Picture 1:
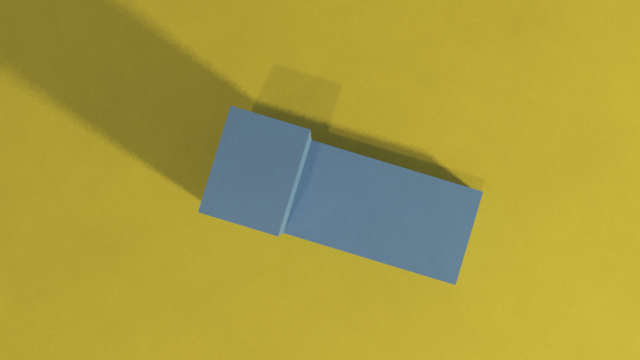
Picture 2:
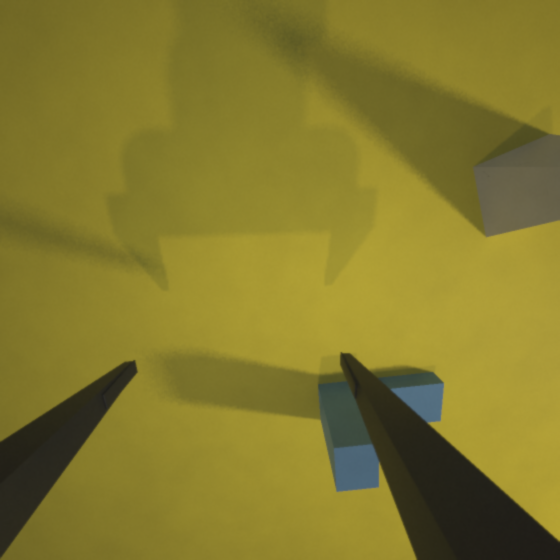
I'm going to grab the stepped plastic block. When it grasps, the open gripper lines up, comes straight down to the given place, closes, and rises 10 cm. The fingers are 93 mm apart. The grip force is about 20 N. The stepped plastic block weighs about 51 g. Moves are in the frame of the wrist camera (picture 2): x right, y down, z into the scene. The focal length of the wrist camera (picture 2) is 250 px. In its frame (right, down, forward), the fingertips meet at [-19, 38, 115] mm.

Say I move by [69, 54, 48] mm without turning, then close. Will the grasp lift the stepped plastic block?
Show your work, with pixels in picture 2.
Open fingertips: [285, 424] and [426, 417]
Their height above the table: 18 mm
Way in: clear.
The fingers overlap it by 31 mm from their tips.
Width at the pads: 23 mm
Once gripped, the pads press on it head-on.
Weight: about 51 g
Center of mass: [364, 418], 14 mm horizontally from the middle of where it's gripped
The pads can hold that.
Answer: Yes

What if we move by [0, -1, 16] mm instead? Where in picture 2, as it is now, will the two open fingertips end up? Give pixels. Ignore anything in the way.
[153, 353] and [332, 346]

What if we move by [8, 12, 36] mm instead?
[183, 364] and [338, 358]

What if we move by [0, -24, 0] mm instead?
[136, 312] and [339, 305]
